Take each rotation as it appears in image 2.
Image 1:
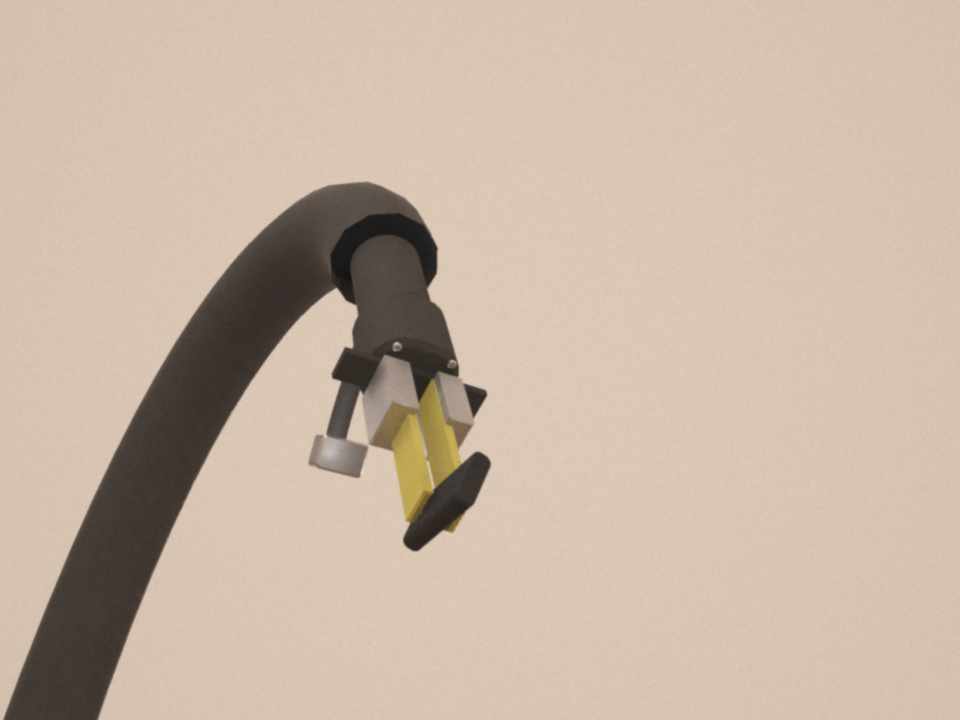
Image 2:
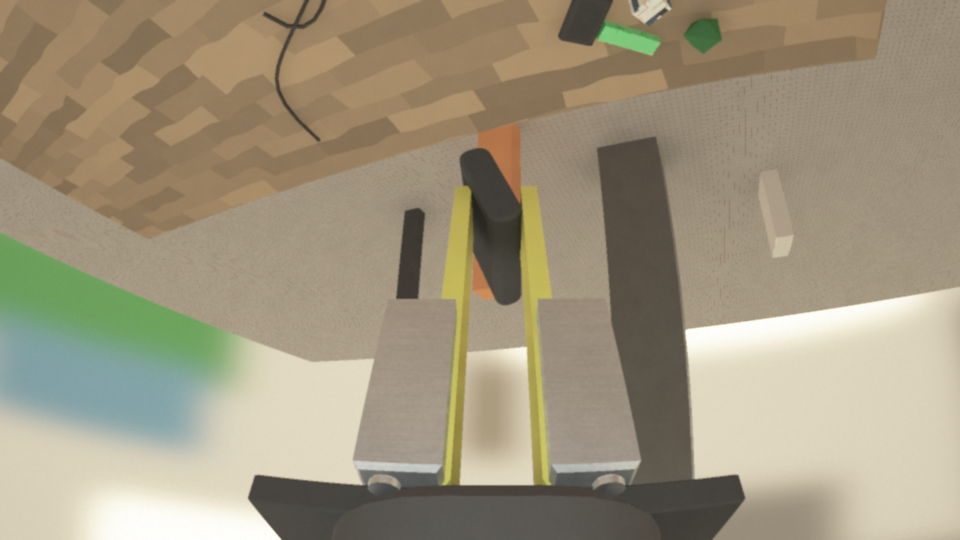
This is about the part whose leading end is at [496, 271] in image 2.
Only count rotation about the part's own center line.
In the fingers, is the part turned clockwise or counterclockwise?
Counterclockwise
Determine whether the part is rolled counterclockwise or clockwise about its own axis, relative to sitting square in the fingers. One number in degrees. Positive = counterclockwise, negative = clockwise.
22
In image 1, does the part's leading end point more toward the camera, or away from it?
Toward
